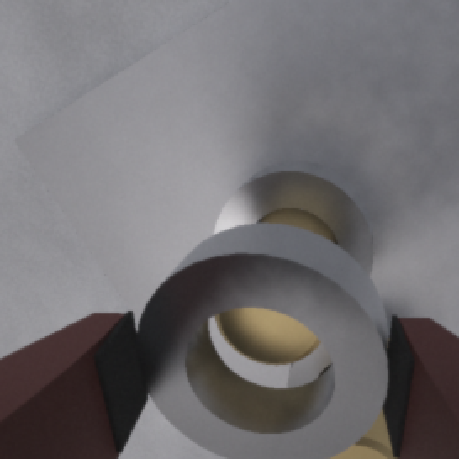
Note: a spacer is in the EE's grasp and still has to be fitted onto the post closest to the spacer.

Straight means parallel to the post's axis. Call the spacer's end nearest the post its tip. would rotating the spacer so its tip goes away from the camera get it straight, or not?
yes
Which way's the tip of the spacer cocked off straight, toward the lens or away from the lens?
Toward
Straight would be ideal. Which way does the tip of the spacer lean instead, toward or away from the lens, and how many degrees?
Toward the lens, 2°
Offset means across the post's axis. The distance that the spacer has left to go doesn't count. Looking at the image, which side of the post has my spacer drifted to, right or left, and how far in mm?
Right, 2 mm
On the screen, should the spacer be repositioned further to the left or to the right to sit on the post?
It should be repositioned further to the left.
